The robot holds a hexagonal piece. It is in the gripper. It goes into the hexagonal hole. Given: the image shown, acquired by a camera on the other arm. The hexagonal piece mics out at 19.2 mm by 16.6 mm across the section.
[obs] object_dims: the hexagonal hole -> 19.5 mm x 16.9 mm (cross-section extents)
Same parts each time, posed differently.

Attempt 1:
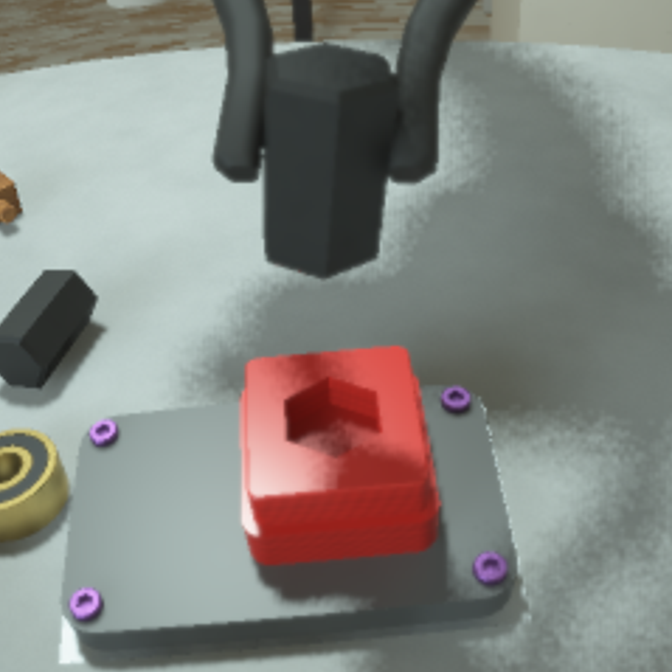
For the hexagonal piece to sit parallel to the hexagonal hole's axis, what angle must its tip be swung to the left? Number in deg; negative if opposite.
-7
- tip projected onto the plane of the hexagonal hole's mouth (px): [330, 398]

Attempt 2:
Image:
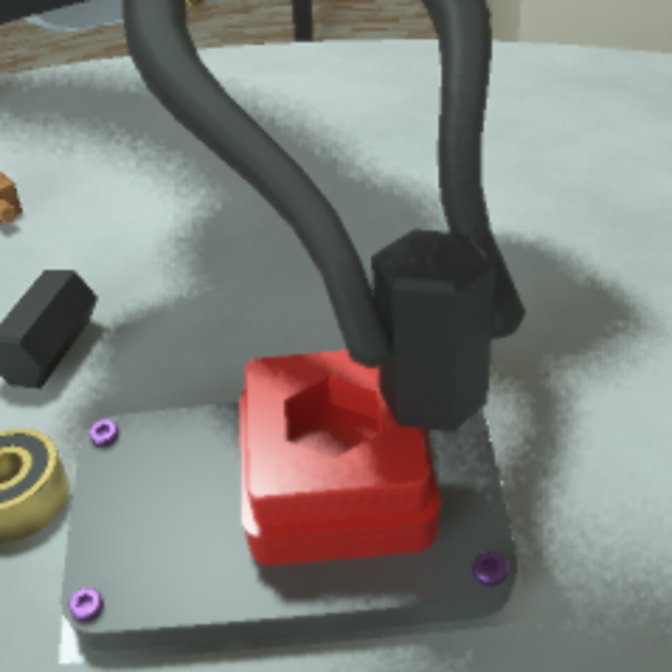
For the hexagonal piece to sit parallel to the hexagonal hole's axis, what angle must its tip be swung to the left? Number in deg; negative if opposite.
+2
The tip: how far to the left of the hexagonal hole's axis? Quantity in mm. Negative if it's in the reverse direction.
-17.8
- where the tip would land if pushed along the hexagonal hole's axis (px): [432, 411]
